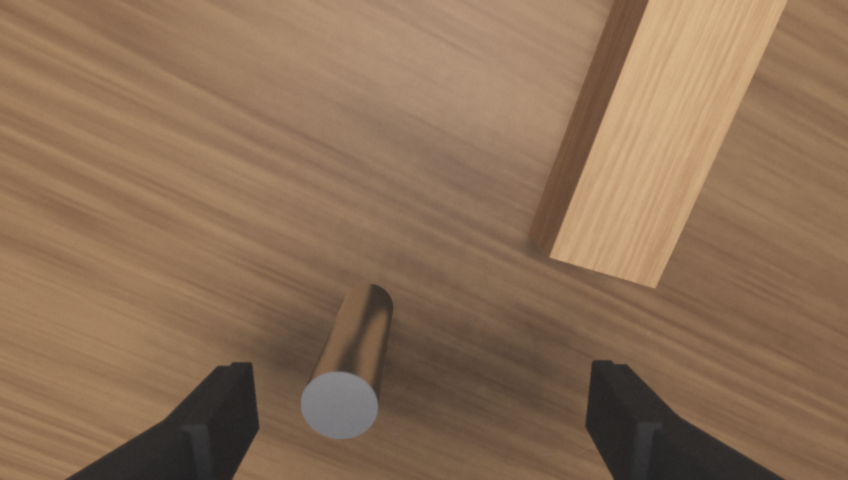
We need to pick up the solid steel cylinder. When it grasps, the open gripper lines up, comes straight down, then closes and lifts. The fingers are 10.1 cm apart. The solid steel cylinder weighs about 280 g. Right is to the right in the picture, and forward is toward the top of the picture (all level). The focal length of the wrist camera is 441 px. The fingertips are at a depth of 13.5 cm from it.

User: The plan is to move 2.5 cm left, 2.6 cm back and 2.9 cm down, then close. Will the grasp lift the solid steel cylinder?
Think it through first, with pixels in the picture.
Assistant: Open fingertips: (225, 410) and (489, 409)
Their height above the table: 5.3 cm
Way in: clear.
The fingers overlap it by 2.5 cm from their tips.
They only catch its edge, so the first finger pushes it aside.
Answer: No.

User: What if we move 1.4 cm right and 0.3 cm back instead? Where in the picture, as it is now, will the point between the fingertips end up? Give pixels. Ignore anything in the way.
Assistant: (466, 404)
